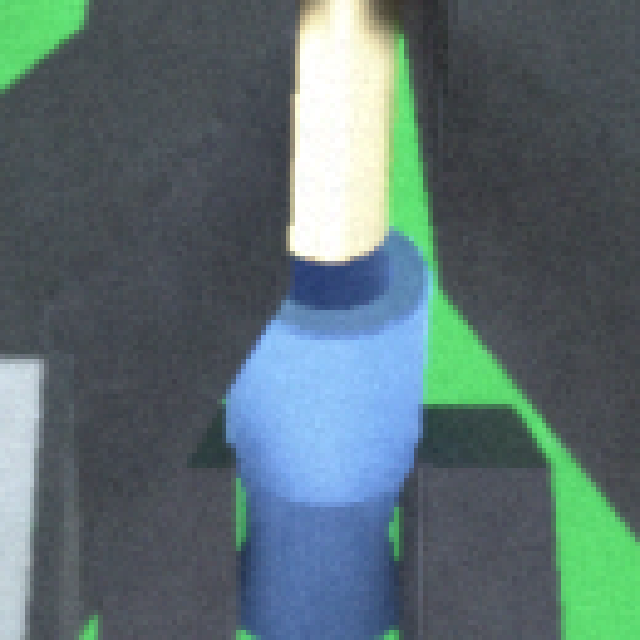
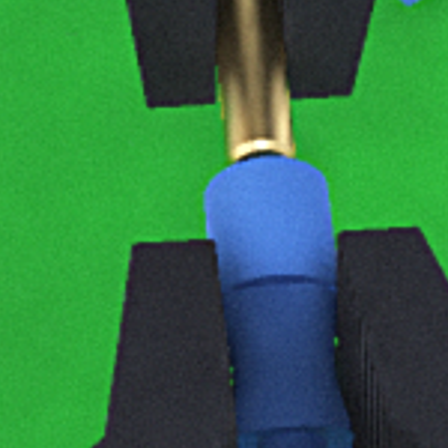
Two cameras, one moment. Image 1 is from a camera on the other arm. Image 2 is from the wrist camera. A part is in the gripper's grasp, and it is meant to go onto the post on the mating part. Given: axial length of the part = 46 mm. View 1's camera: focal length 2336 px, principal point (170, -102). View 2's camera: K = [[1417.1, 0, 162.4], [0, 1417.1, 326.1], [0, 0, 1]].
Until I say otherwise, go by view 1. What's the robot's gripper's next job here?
It's lined up and straight, so slide it straight on.
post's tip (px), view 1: (328, 229)
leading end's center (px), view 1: (329, 269)
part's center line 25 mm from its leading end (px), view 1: (315, 582)
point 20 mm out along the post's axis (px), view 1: (317, 491)
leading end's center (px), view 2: (265, 191)
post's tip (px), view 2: (261, 167)
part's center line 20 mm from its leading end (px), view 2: (284, 380)
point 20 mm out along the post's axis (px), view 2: (279, 351)
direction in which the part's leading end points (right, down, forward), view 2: [-0.05, -0.87, 0.49]
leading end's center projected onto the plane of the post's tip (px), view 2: (263, 167)
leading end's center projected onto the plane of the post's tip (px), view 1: (331, 229)

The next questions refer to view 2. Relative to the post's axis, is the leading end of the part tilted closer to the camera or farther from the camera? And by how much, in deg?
0 deg
